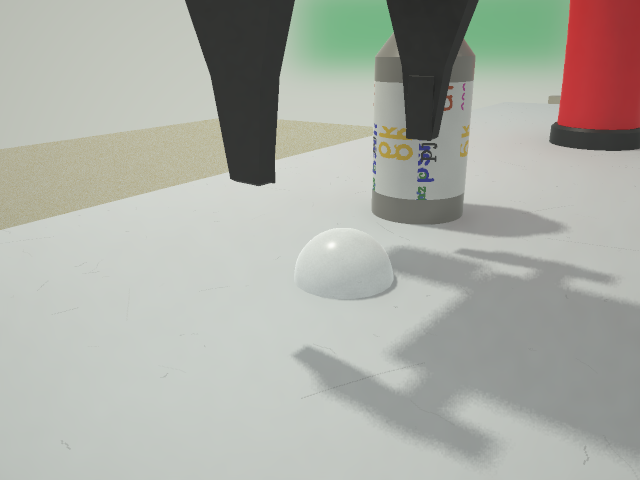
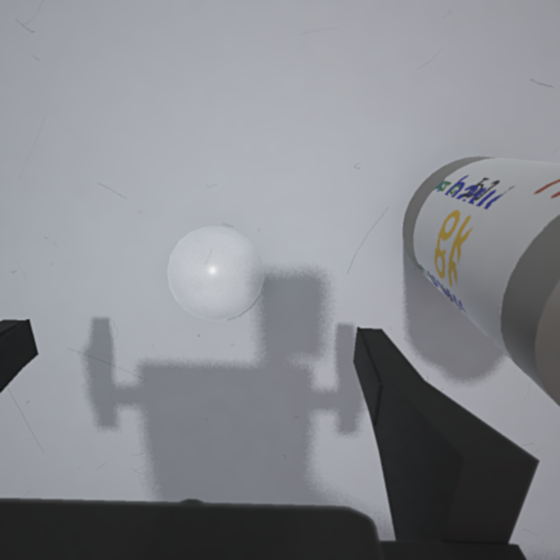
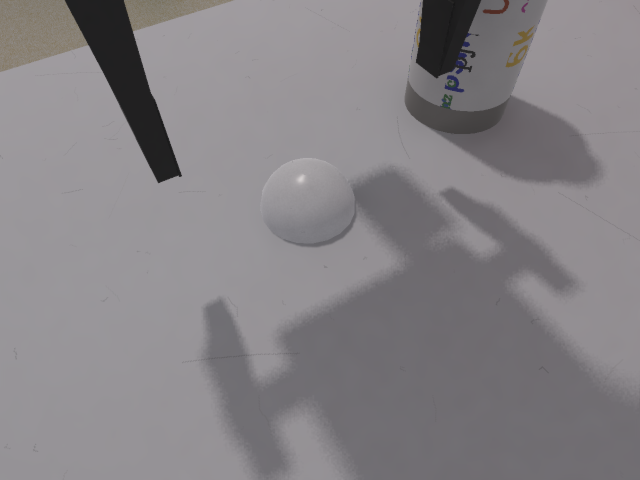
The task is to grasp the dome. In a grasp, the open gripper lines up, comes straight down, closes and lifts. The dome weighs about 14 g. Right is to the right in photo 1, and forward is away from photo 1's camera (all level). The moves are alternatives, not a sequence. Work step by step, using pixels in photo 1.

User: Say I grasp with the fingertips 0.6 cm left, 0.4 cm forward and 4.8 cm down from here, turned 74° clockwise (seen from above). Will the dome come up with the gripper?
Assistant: Open fingertips: [236, 245] and [458, 278]
Their height above the table: 0.7 cm
Way in: clear.
The fingers overlap it by 1.5 cm from their tips.
Width at the pads: 4.1 cm
Once gripped, the pads press on it about 20° from head-on.
Weight: about 14 g
Center of mass: [343, 260], 0.2 cm horizontally from the middle of where it's gripped
The pads can hold that.
Answer: Yes.

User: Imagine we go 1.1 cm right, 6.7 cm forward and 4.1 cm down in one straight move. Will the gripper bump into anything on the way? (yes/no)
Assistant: Path of the gripper's tip: [353, 156] to [364, 206]
Height above the table: 5.5 cm to 1.4 cm
After 2.5 cm, a finger hits the bottle at [402, 57].
Answer: yes

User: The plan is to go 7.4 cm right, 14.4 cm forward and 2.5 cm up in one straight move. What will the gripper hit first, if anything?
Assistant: Path of the gripper's tip: [353, 156] to [453, 76]
Height above the table: 5.5 cm to 8.0 cm
After 2.4 cm, a finger hits the bottle at [423, 56].
Answer: The bottle
